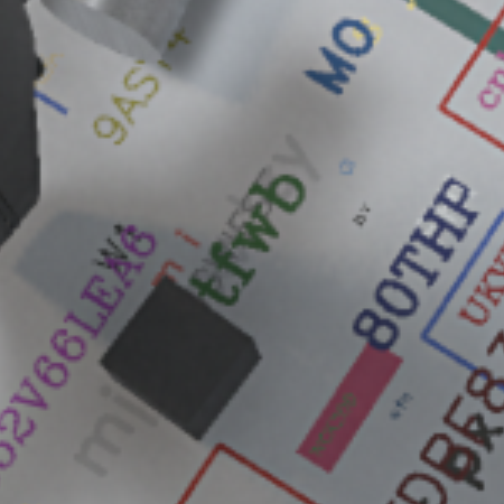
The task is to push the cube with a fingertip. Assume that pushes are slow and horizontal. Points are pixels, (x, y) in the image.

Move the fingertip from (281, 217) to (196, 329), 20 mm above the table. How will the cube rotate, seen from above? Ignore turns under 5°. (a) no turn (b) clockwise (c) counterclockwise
a
